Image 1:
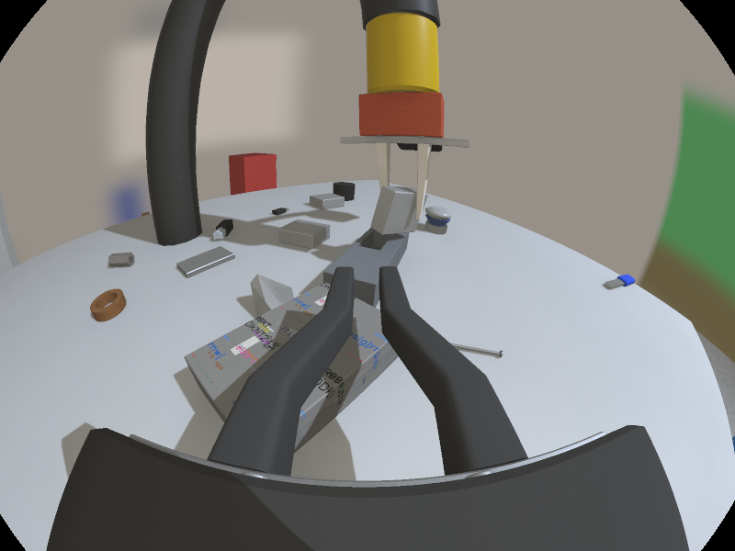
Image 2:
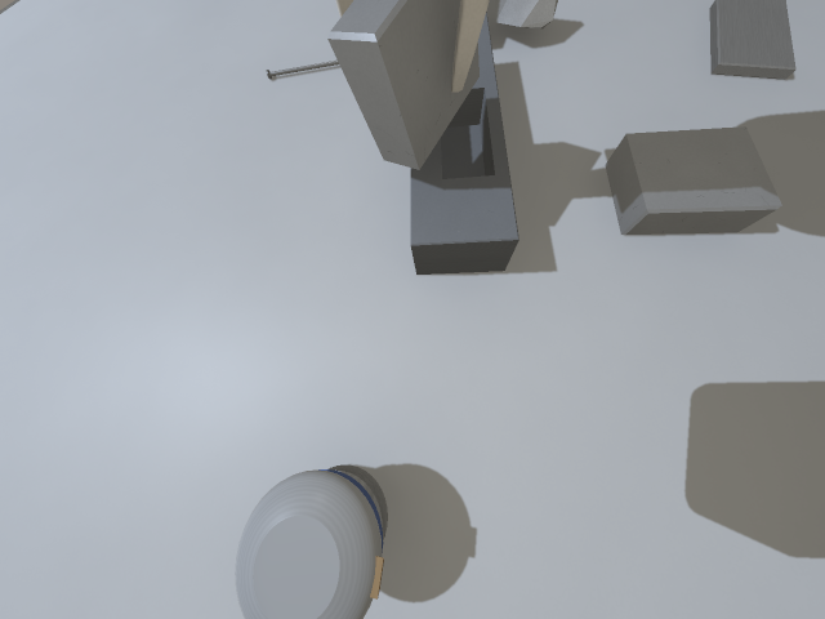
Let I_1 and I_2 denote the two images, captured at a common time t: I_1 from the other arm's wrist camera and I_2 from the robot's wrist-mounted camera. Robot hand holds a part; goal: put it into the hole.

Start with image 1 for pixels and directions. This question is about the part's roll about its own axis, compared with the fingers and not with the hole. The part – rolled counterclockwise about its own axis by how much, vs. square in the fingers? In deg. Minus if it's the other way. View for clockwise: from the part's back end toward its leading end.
-32

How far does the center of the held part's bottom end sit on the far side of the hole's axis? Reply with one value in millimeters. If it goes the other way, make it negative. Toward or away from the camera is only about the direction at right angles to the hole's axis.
2.8

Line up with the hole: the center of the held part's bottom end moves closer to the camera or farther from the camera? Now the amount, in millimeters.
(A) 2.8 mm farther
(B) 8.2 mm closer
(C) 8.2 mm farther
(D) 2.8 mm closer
D

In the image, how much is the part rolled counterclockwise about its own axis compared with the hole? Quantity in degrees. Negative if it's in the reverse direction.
-32

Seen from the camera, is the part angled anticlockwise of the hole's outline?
No

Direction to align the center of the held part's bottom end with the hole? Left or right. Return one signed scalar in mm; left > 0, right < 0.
13.7

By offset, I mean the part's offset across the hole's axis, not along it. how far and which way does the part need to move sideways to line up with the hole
13.7 mm left

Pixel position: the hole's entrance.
(377, 239)

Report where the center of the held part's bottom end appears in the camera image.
(393, 229)

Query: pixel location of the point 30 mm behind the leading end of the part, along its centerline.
(403, 199)

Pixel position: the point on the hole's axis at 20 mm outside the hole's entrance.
(379, 218)

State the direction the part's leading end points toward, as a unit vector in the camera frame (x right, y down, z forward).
[-0.24, 0.79, 0.56]

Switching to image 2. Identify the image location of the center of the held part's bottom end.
(432, 120)

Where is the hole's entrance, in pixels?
(464, 130)

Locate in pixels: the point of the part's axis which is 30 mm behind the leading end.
(408, 17)

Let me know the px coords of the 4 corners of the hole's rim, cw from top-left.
(438, 92), (484, 87), (495, 175), (442, 179)

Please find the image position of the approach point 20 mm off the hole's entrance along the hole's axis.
(469, 75)

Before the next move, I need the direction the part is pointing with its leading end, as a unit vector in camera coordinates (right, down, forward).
[0.27, 0.31, 0.91]

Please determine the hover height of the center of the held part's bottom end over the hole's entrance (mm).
9.7 mm

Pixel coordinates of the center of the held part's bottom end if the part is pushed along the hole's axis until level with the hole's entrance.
(433, 144)

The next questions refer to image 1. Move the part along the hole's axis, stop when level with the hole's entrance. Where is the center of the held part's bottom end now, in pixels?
(392, 239)

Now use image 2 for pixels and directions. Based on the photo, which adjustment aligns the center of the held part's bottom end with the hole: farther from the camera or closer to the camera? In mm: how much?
farther, 6.4 mm
